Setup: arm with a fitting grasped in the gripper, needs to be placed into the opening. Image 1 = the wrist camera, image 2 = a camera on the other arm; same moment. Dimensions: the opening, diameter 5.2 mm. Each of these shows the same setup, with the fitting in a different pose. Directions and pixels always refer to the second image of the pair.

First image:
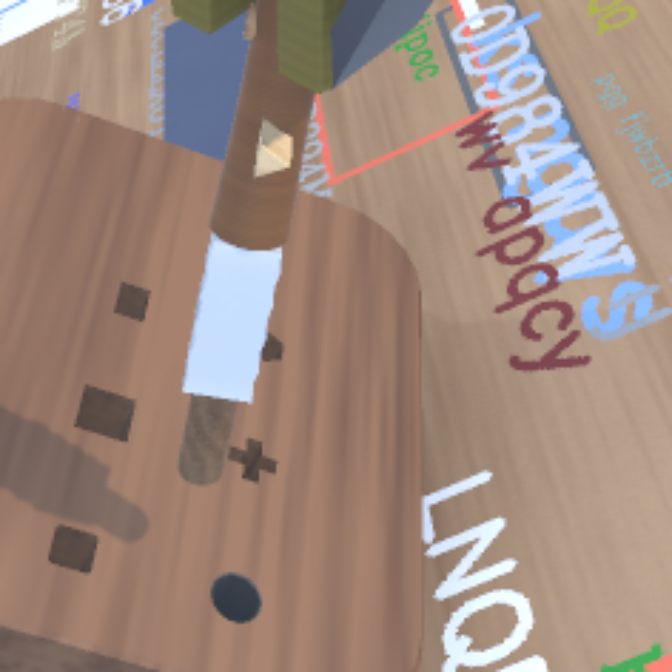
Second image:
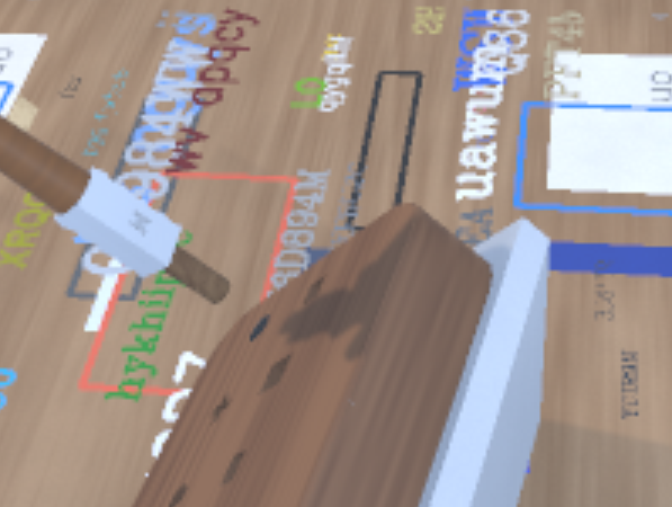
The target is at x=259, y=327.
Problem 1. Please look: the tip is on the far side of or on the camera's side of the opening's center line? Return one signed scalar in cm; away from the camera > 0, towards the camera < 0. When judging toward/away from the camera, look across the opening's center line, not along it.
-1.0

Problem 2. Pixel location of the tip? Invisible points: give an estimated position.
x=221, y=292

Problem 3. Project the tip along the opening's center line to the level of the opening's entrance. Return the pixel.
x=275, y=330

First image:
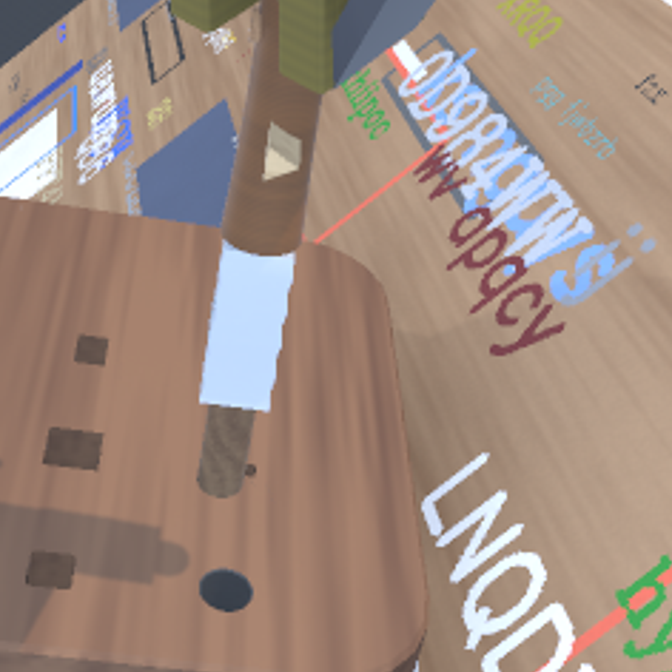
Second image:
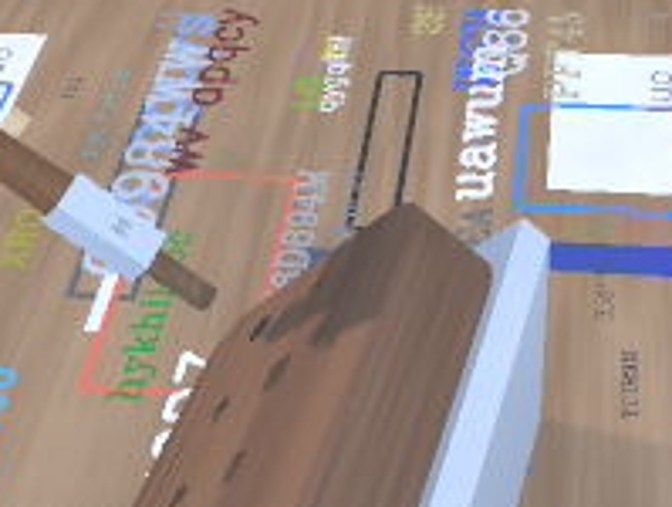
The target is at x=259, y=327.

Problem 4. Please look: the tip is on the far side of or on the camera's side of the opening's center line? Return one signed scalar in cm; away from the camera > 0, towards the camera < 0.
-0.4

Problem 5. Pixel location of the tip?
x=209, y=300

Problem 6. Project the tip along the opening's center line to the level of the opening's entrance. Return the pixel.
x=260, y=336
